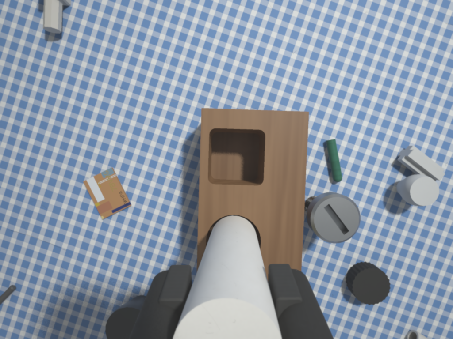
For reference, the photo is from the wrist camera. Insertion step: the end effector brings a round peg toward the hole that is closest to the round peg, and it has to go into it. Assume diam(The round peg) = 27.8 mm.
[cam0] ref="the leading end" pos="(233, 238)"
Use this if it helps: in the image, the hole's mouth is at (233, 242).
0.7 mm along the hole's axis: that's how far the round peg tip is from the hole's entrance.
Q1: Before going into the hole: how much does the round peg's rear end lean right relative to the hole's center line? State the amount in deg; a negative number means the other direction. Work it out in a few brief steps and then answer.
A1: Leading end at (233, 238)
50 mm back along its center line: (231, 269)
If it were straight, that would be at (235, 272)
The difference has a component of 3.9 px left
At about 2.31 px/mm, that's 3.9 / 2.31 = 1.7 mm
Its rear end leans asin(1.7 / 50) = 2° that way, so its leading end points right
Final answer: -2
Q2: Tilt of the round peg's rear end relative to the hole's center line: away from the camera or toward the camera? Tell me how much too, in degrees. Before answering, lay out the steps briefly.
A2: If it were straight, the round peg would be seen about 17° from end-on
It's seen about 15° from end-on
Its rear end leans 17 - 15 = 2° toward the camera, so its leading end points away from the camera
Final answer: 2° toward
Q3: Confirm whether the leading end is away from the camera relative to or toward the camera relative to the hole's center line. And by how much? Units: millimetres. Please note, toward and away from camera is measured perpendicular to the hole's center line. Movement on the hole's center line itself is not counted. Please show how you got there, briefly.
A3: Leading end at (233, 238), hole at (233, 242)
Gap along the axis ≈ 0.7 mm
Pushed straight in, it lands at (233, 238)
Its miss has a component of 3.9 px toward the camera
Scale that way ≈ 1.62 px/mm
Offset = 3.9 / 1.62 = 2.4 mm
Final answer: 2.4 mm toward
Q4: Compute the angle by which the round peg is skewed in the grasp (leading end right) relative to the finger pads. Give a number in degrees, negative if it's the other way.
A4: 2
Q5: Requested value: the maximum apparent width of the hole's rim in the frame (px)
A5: 55
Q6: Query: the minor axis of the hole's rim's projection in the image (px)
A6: 54
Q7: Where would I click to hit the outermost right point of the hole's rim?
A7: (260, 240)
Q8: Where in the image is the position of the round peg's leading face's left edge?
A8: (210, 239)
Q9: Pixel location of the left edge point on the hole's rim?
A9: (206, 243)
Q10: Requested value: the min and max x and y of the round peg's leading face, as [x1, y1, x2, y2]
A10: [210, 215, 256, 261]
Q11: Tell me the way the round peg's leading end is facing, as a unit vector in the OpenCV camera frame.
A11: [0.04, -0.03, 1.00]
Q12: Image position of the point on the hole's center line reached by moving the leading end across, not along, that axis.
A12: (233, 242)
